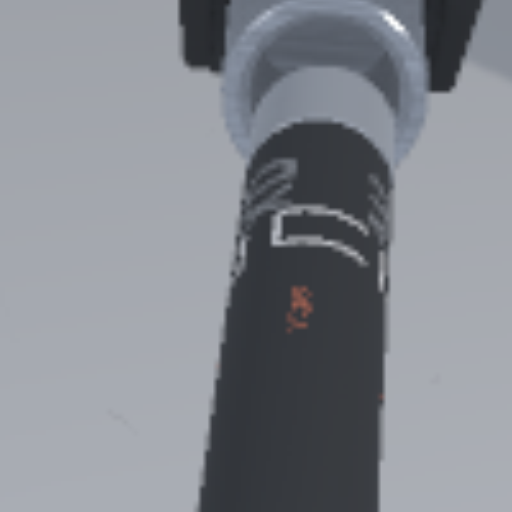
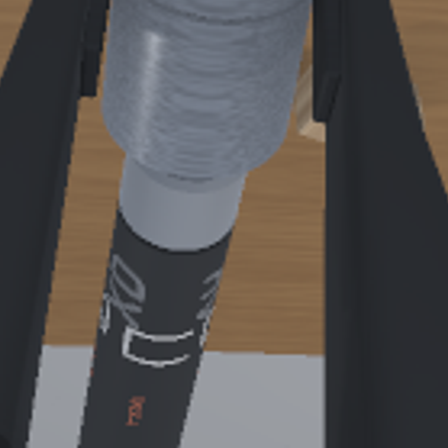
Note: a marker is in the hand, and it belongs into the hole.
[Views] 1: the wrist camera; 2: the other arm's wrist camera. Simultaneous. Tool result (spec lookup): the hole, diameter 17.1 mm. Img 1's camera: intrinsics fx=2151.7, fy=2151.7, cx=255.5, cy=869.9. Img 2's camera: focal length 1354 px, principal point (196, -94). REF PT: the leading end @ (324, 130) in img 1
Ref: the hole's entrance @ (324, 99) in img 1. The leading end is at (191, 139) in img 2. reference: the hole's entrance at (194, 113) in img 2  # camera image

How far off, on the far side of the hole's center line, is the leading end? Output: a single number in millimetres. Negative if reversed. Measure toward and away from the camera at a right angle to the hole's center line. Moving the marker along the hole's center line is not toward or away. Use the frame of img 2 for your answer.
+1.1

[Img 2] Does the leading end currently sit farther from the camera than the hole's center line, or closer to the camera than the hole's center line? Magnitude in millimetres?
Farther, 1.1 mm
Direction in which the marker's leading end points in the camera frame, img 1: [0.07, -0.72, 0.69]
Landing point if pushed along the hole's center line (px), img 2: (195, 107)
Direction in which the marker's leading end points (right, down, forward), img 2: [0.14, -0.78, -0.60]
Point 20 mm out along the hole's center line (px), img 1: (324, 179)

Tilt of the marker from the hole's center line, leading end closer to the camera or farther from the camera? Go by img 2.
Closer

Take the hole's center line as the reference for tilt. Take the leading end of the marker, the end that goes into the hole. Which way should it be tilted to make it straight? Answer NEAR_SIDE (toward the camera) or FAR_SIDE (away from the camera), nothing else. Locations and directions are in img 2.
FAR_SIDE
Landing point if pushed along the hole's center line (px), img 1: (324, 108)
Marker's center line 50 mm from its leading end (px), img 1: (300, 383)
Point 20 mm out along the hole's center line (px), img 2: (179, 222)

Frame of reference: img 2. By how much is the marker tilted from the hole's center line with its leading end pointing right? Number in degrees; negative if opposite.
+2
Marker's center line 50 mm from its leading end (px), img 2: (144, 365)
